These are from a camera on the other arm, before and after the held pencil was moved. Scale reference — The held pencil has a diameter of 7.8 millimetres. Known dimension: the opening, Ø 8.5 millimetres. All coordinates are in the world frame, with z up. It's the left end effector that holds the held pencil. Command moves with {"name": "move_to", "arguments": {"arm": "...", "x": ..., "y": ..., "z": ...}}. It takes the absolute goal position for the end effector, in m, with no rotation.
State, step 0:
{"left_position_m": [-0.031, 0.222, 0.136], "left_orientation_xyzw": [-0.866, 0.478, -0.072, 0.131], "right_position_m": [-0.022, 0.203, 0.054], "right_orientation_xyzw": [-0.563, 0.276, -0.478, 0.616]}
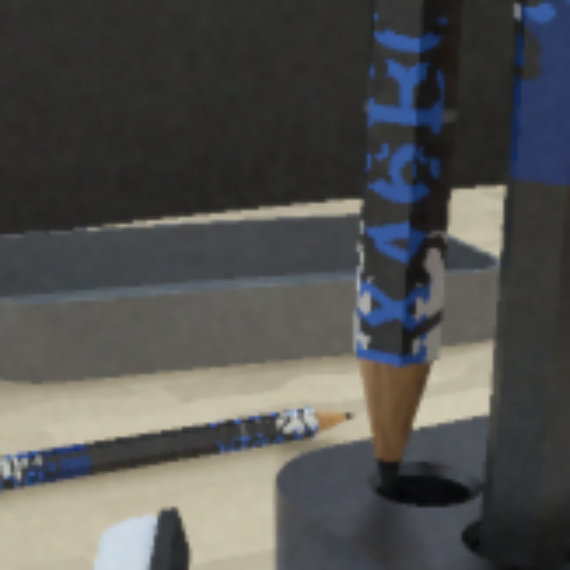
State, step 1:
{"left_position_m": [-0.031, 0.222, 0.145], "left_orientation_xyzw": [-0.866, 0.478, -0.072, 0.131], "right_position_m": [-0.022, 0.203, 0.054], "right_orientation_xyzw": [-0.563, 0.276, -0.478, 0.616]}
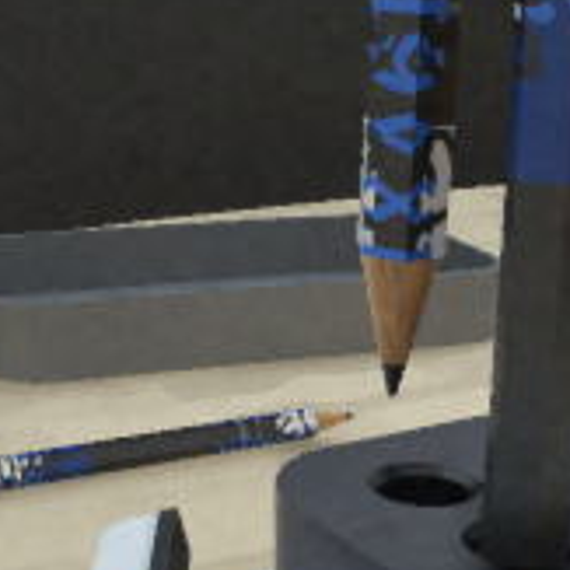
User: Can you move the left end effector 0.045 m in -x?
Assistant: {"name": "move_to", "arguments": {"arm": "left", "x": -0.076, "y": 0.222, "z": 0.145}}
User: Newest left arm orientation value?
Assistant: [-0.866, 0.478, -0.072, 0.131]
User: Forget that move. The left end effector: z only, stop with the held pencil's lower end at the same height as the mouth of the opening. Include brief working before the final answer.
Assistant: Now at [-0.031, 0.222, 0.145]
Move by [0.000, 0.000, -0.009]
x: -0.031 + 0.000 = -0.031
y: 0.222 + 0.000 = 0.222
z: 0.145 - 0.009 = 0.136
Answer: {"name": "move_to", "arguments": {"arm": "left", "x": -0.031, "y": 0.222, "z": 0.136}}
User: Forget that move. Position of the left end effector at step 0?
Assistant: [-0.031, 0.222, 0.136]
